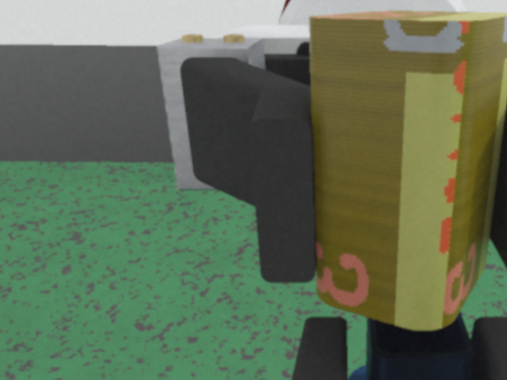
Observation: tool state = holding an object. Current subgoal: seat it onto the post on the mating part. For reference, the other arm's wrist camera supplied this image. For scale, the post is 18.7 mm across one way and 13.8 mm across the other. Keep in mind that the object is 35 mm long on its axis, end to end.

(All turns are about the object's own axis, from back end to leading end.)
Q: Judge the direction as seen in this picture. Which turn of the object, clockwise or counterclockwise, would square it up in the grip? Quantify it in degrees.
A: Counterclockwise, 27 degrees

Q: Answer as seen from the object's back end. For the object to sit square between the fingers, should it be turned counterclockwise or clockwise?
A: Counterclockwise

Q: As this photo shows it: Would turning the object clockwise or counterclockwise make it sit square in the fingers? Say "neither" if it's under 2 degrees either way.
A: Counterclockwise
